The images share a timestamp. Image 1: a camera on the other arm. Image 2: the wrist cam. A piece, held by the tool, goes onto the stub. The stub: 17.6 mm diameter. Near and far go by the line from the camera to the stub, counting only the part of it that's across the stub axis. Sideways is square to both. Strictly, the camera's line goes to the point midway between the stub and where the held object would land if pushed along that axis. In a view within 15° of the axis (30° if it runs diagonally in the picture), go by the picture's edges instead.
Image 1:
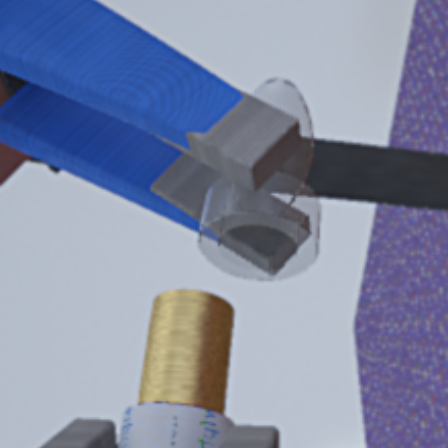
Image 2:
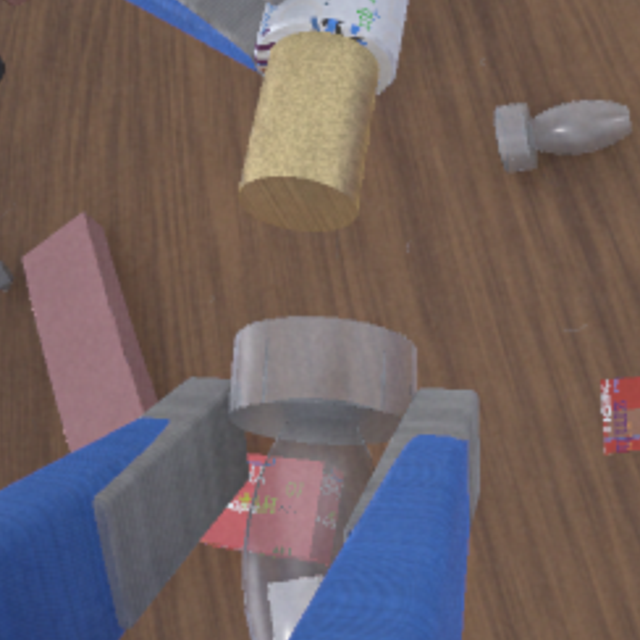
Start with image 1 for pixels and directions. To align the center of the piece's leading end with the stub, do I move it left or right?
Left
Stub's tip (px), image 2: (297, 205)
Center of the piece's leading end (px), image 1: (257, 248)

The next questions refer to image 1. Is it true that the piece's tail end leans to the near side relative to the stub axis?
No

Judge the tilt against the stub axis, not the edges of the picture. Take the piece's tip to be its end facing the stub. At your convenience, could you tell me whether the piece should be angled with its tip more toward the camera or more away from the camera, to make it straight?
Away
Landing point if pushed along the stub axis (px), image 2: (339, 240)

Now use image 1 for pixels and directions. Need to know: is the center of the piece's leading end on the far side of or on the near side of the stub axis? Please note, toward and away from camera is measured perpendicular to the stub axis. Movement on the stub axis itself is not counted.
Far side
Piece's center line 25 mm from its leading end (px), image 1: (268, 165)
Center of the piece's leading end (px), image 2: (326, 346)
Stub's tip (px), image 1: (193, 308)
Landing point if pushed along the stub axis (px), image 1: (250, 317)
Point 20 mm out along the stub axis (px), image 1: (205, 228)
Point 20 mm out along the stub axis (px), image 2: (277, 340)
